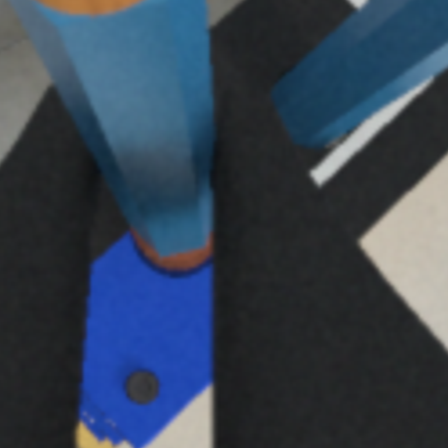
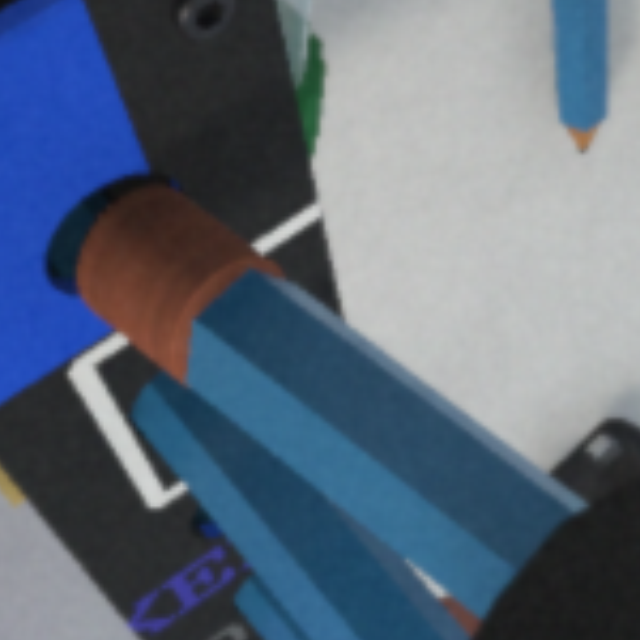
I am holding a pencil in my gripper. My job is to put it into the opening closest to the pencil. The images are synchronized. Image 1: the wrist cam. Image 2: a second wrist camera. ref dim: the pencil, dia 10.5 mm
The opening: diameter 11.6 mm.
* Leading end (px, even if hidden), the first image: [177, 228]
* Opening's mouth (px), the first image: [176, 231]
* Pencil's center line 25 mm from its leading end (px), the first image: [168, 194]
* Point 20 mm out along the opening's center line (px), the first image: [210, 207]
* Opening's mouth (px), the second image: [117, 236]
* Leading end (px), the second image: [129, 246]
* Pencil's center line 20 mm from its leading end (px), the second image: [326, 399]
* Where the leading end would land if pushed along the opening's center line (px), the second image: [120, 235]
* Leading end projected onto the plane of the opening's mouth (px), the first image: [176, 229]
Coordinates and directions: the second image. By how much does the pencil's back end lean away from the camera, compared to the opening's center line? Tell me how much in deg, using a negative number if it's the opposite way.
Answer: -8
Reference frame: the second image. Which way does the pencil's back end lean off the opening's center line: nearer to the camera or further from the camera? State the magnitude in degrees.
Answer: 8° nearer
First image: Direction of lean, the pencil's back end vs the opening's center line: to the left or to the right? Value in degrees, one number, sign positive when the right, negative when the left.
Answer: -13
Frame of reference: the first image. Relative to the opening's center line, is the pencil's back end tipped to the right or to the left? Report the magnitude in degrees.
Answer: 13° left
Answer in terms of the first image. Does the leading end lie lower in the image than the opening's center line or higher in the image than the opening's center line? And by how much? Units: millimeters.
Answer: 0.2 mm higher
